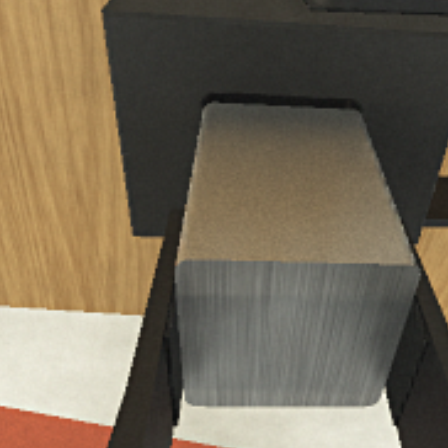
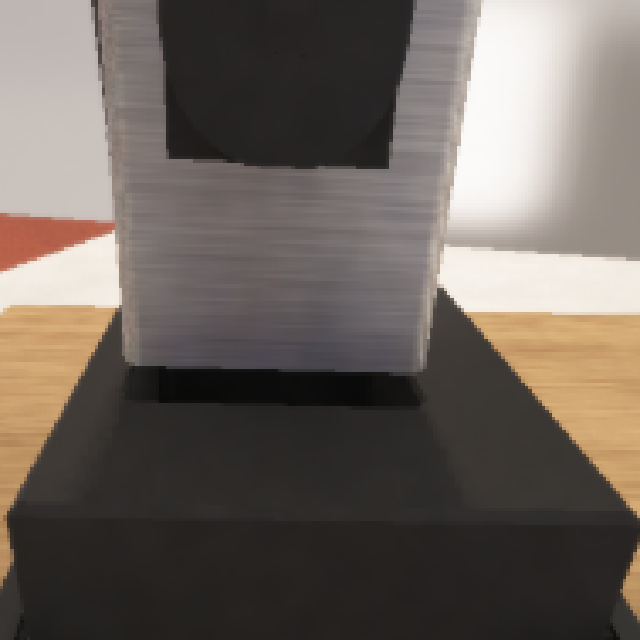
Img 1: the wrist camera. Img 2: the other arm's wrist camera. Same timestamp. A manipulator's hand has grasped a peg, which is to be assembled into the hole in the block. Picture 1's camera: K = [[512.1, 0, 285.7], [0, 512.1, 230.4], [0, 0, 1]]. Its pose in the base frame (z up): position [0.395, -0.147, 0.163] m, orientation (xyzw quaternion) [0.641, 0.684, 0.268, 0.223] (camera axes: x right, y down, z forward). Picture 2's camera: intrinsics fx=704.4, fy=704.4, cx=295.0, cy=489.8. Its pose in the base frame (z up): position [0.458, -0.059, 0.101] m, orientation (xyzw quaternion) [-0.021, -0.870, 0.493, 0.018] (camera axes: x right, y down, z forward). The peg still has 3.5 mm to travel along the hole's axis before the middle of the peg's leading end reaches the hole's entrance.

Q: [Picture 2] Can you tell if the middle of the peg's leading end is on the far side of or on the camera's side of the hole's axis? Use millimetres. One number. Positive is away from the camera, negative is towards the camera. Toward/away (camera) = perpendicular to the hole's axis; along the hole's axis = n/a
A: 0
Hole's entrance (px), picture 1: (278, 166)
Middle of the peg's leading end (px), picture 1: (278, 175)
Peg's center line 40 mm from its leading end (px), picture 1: (289, 319)
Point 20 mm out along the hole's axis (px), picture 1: (282, 222)
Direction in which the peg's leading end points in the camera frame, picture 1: [-0.05, -0.62, 0.78]
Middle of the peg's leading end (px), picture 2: (273, 321)
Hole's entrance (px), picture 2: (272, 349)
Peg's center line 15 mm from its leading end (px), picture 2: (278, 185)
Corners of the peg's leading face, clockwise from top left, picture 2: (156, 281), (380, 290), (428, 374), (121, 365)
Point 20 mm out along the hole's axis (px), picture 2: (278, 170)
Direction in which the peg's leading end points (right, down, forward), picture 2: [-0.05, 0.85, 0.52]
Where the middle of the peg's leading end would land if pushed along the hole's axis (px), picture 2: (272, 349)
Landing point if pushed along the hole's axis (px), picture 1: (278, 166)
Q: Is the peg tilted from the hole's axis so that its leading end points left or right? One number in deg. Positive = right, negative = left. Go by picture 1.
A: 0.0
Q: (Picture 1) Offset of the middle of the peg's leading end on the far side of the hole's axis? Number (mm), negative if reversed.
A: 0
